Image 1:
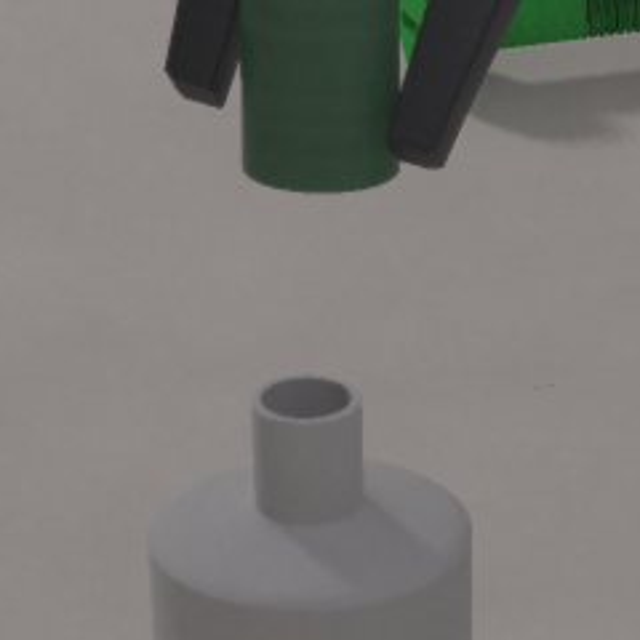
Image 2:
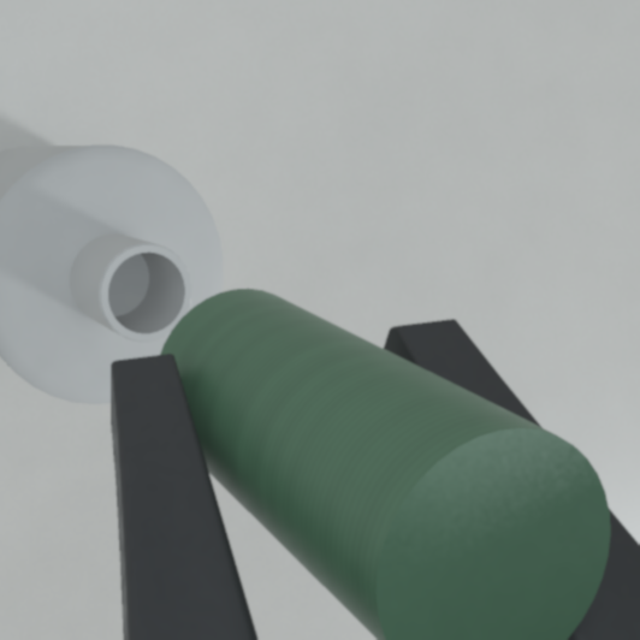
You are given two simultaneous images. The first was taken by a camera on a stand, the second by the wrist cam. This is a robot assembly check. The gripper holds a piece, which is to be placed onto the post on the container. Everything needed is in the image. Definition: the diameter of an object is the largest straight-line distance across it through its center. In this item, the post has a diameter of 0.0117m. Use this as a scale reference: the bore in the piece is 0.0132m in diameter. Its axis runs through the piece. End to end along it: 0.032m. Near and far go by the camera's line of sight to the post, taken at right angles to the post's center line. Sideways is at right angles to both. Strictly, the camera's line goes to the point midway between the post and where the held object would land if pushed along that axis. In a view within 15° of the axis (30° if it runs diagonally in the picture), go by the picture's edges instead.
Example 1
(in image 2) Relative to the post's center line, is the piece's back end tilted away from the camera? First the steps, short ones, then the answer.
If it were straight, the piece would be seen about 30° from end-on
It's seen about 34° from end-on
Its back end leans 34 - 30 = 4° away from the camera, so its leading end points towards the camera
=> Yes
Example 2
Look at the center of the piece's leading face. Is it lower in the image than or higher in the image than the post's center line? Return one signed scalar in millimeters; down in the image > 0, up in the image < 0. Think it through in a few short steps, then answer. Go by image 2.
Leading end at (235,373), post at (146,293)
Gap along the axis ≈ 24.3 mm
Pushed straight on, it lands at (140,324)
Its miss has a component of 31.1 px down in the image
Scale that way ≈ 8.61 px/mm
Offset = 31.1 / 8.61 = 3.6 mm
=> 3.6
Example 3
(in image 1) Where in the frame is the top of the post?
(306,398)
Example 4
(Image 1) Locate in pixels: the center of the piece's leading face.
(321,170)
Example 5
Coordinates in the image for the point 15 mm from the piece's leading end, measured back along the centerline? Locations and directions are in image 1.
(320,26)
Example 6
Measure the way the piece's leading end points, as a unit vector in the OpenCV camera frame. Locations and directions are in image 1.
[-0.03, 0.90, 0.43]
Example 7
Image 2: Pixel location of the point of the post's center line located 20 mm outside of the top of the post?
(223,325)
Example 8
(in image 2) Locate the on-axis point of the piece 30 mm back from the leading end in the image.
(477,547)
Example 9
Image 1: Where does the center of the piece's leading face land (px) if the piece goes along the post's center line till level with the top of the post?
(326,385)
